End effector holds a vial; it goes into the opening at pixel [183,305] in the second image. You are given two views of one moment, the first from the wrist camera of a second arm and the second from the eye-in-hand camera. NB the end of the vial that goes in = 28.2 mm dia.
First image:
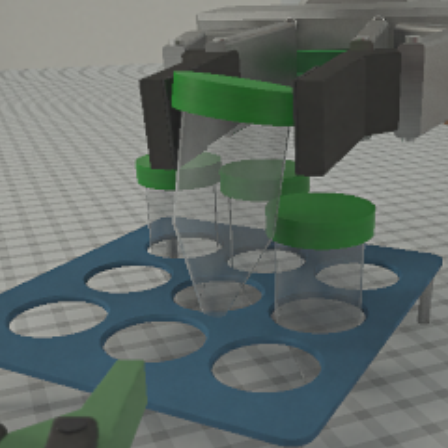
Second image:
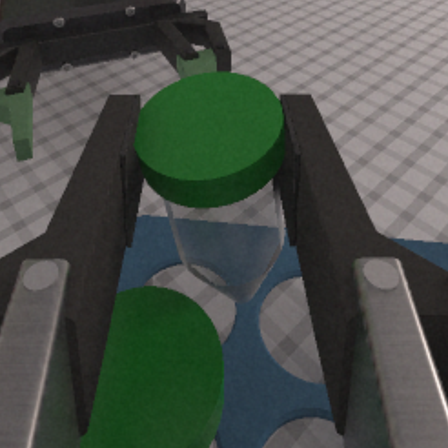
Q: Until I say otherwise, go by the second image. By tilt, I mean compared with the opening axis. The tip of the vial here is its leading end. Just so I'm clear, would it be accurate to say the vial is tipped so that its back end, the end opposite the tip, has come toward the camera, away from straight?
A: Yes

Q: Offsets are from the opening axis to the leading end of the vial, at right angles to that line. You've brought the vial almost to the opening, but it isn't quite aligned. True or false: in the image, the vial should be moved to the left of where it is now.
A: True

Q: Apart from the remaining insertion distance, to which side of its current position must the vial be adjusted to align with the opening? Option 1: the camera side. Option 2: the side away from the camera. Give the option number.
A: 2

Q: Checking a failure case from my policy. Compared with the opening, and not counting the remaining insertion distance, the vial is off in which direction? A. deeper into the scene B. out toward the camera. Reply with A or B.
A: B

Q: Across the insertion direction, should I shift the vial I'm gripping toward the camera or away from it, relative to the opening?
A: I should shift it away from the camera.

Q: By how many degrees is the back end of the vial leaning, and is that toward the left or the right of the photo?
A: 7°, toward the left.
